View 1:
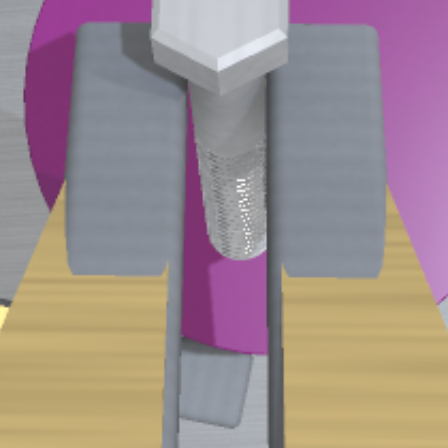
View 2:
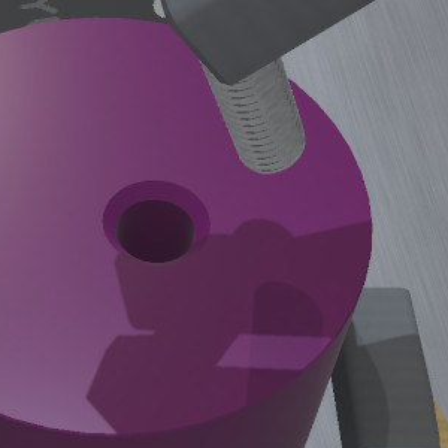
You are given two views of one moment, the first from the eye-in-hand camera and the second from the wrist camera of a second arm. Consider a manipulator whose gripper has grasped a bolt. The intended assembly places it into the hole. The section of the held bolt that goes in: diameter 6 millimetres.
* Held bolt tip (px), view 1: (241, 230)
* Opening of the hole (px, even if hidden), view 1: (251, 137)
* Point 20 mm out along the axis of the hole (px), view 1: (254, 113)
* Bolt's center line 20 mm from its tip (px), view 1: (231, 126)
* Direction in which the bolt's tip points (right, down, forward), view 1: [0.05, 0.42, 0.91]
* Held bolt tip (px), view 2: (272, 145)
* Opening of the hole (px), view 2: (156, 222)
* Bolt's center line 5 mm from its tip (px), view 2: (260, 112)
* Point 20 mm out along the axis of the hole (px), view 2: (173, 61)
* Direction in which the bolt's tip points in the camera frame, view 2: [0.32, 0.37, 0.87]
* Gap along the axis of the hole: 9.6 mm
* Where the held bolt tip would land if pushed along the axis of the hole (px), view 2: (256, 216)
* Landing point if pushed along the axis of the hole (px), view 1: (240, 236)
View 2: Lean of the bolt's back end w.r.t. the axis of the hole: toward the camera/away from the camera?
Toward
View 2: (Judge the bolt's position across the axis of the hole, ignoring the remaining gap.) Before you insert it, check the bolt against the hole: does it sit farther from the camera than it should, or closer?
Farther
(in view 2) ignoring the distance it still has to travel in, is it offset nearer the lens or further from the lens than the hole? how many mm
further from the lens, 2.5 mm
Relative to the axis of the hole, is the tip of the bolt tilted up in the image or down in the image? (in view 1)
Down
